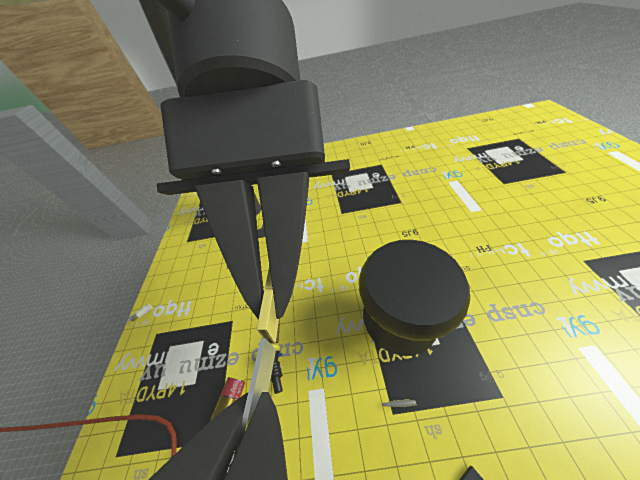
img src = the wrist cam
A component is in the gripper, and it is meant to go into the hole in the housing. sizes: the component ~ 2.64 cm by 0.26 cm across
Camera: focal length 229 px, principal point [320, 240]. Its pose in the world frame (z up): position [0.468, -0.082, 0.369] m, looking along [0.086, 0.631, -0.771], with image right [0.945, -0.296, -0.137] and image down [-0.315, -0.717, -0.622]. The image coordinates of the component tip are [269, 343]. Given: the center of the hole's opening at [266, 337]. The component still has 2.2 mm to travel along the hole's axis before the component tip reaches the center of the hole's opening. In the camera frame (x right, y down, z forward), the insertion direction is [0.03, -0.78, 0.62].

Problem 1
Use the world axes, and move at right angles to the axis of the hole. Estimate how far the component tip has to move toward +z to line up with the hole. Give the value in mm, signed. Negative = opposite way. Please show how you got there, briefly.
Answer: Move to the right ≈ -2.0 mm, along [0.89, -0.31, -0.35]
Move further from the camera ≈ -6.1 mm, along [-0.33, 0.12, -0.94]
z: -2.0 × -0.35 + -6.1 × -0.94 = 6.4 mm
=> 6.4

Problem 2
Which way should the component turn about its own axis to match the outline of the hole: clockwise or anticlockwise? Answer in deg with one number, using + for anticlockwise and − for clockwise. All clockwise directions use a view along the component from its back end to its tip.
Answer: -3

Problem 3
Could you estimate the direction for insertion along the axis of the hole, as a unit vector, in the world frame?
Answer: [0.33, 0.95, 0.00]

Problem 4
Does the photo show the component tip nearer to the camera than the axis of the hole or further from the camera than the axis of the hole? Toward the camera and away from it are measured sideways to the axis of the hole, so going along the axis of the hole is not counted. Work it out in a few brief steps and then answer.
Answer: Tip at [269, 343], hole at [266, 337]
Gap along the axis ≈ 2.2 mm
Pushed straight in, it lands at [269, 340]
Its miss has a component of 2.8 px further from the camera
Scale that way ≈ 0.45 px/mm
Offset = 2.8 / 0.45 = 6.2 mm
=> further

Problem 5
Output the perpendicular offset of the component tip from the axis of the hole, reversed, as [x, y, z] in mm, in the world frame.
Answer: [0.3, -0.1, 6.5]

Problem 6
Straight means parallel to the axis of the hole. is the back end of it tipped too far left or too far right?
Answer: left

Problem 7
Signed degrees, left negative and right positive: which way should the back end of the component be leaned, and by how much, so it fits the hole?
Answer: +3°

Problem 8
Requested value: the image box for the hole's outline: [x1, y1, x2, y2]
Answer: [259, 330, 273, 343]

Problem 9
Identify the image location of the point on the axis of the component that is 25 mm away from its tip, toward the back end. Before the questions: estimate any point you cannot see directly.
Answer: [259, 392]

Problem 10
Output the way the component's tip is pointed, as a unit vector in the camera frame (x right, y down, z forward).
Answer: [0.09, -0.79, 0.60]

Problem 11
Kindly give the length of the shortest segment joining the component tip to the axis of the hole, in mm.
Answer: 6.5 mm

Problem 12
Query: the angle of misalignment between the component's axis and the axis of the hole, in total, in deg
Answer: 4°
